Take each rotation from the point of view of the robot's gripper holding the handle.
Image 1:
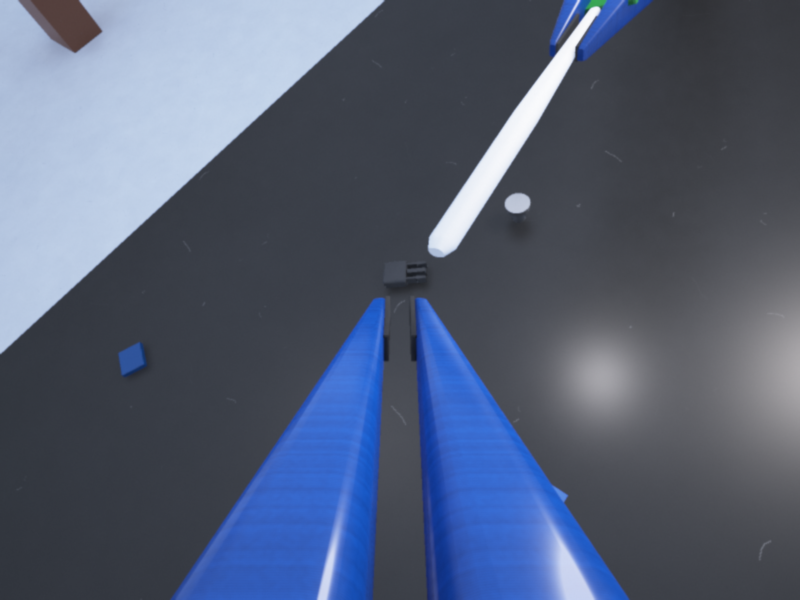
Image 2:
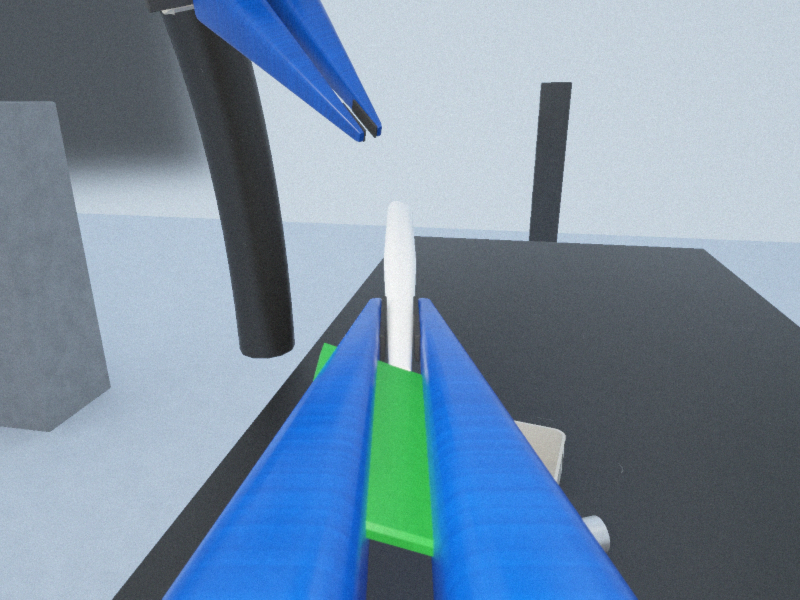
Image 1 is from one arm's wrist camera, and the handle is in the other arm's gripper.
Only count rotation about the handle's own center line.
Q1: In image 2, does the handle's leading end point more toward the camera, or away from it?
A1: away

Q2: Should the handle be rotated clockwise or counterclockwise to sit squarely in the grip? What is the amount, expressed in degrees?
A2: 20.8° counterclockwise
